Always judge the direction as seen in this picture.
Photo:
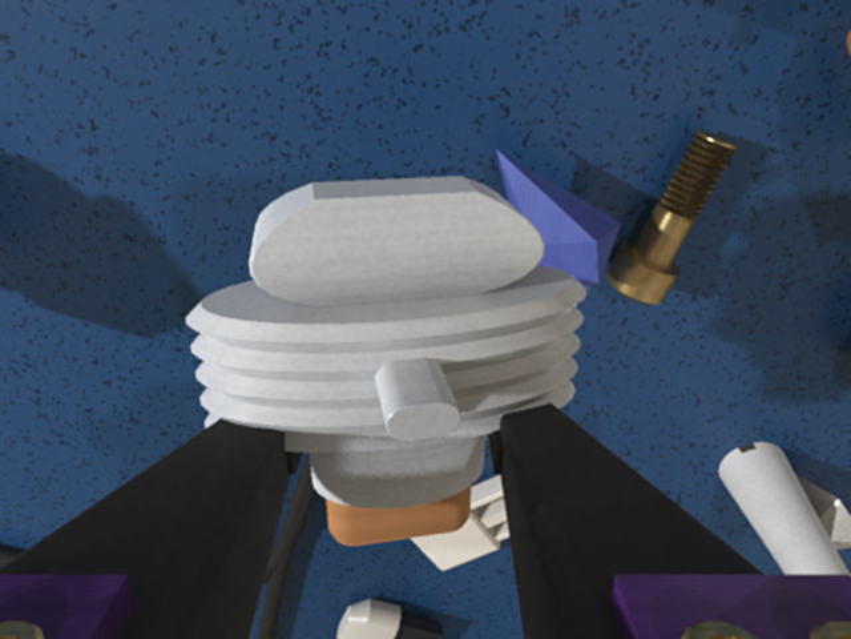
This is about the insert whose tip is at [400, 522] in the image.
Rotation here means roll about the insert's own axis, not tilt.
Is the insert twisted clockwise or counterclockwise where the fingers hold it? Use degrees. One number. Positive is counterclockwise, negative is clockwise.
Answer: 11
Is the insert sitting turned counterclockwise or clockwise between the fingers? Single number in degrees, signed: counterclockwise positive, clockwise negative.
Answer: 11
